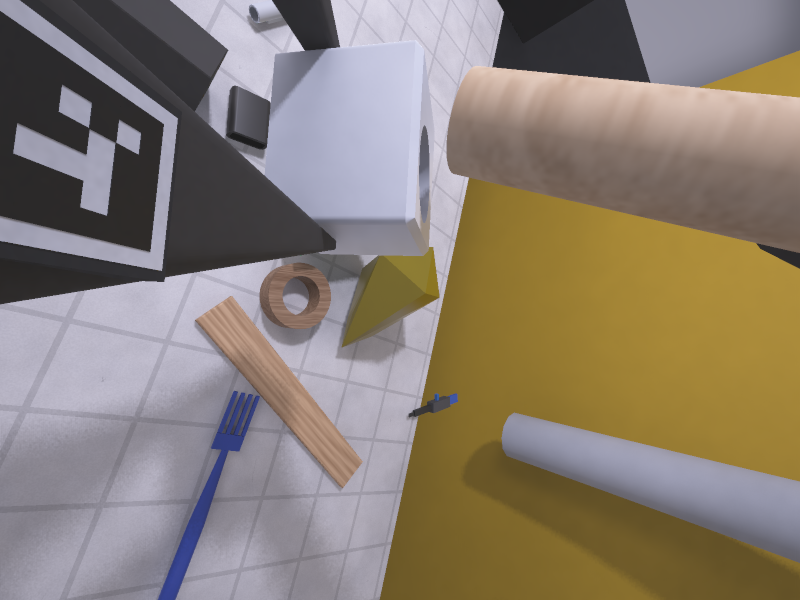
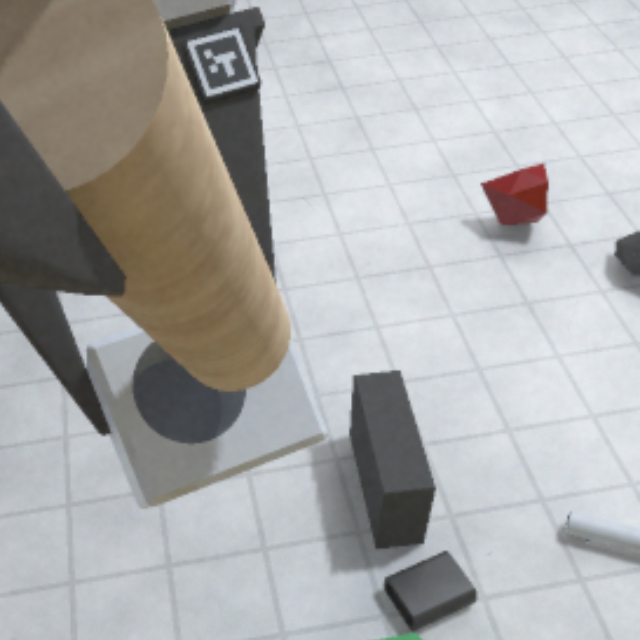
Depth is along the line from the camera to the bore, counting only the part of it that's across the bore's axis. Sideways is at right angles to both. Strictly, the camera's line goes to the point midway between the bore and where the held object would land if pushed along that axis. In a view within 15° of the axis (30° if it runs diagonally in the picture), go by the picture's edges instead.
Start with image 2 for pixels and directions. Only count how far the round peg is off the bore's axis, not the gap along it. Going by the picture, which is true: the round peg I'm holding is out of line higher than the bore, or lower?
higher
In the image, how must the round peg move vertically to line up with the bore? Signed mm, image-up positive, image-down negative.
-10.8 mm
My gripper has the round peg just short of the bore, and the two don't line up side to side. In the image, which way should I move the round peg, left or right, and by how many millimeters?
Left, 8.6 mm
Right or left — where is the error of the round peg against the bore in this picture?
Right
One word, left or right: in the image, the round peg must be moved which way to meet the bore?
left
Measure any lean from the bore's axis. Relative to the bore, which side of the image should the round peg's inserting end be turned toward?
Left
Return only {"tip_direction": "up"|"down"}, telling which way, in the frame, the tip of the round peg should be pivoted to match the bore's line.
{"tip_direction": "up"}
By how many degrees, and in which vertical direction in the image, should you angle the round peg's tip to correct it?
3° up
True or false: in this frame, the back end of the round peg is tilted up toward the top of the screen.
True
